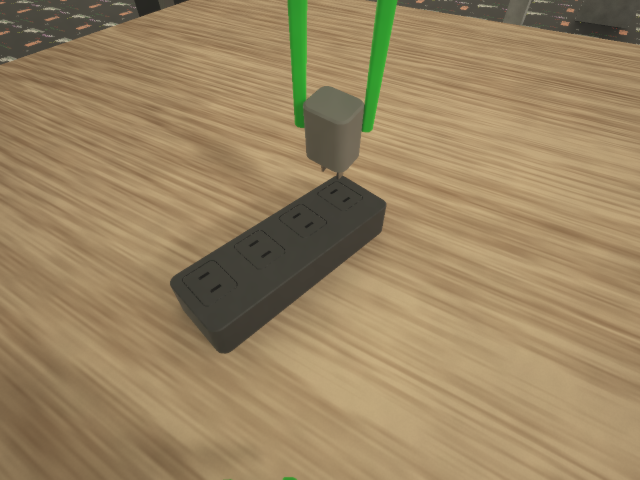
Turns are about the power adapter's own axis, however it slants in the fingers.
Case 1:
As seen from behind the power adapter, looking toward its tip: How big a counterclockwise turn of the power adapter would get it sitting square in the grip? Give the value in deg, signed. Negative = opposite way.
31
